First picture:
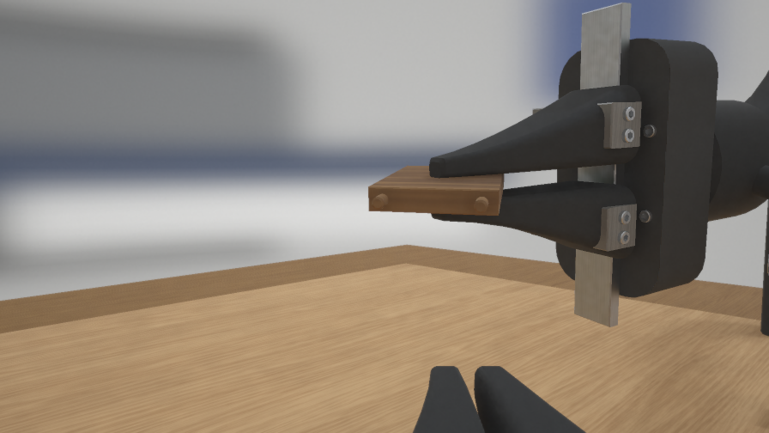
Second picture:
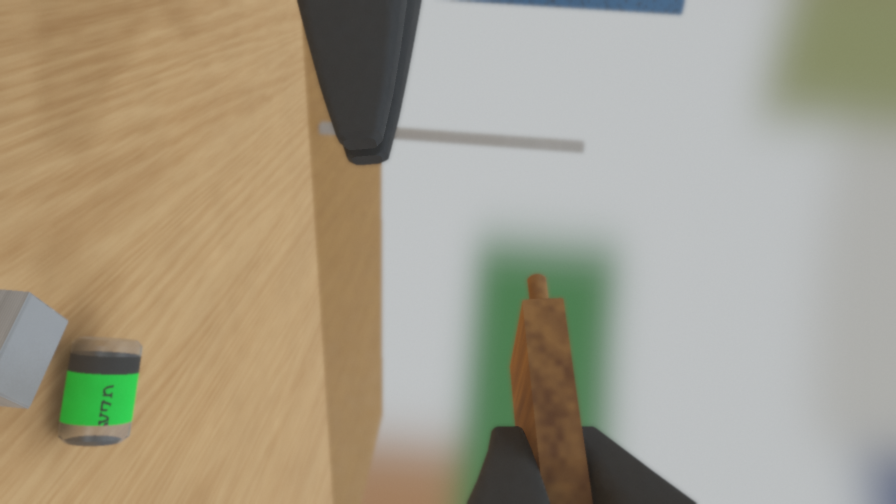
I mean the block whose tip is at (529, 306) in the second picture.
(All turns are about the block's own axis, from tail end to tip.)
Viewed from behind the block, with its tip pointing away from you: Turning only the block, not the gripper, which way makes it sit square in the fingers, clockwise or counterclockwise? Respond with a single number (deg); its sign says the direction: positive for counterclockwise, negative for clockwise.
-2
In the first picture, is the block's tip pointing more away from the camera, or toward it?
Toward
